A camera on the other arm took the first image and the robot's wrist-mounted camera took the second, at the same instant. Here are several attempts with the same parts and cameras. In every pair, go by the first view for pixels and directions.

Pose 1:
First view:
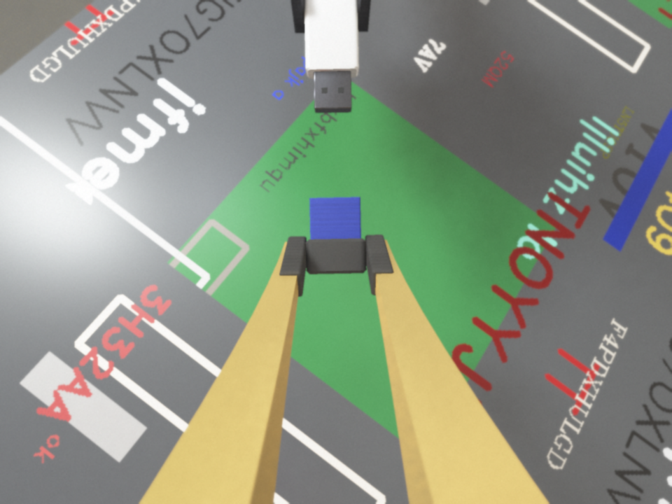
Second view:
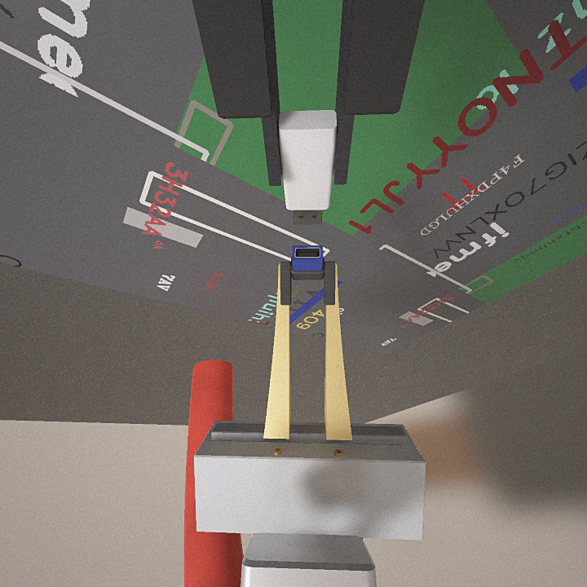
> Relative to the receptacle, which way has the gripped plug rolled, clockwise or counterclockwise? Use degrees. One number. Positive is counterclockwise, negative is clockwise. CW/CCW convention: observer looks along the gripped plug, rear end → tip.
0
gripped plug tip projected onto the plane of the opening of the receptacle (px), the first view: (335, 199)

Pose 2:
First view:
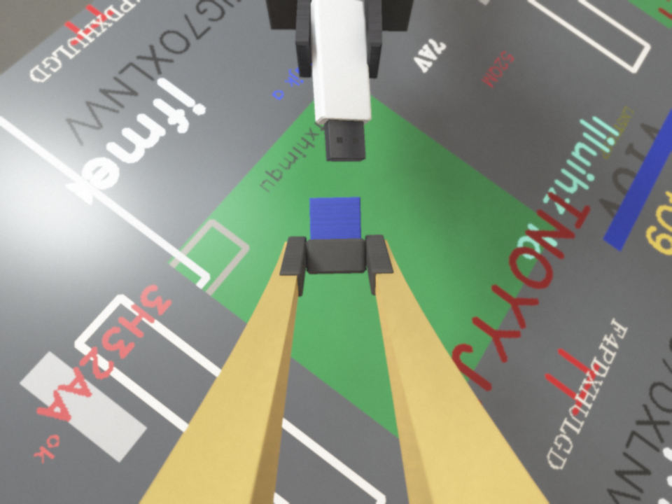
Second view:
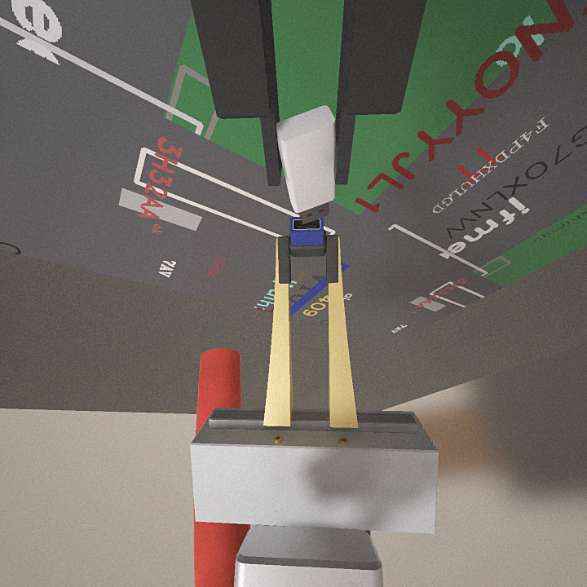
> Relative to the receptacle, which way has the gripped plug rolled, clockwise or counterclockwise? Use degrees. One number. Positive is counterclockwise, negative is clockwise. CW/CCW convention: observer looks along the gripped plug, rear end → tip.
20
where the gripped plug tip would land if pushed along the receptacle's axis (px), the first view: (346, 197)
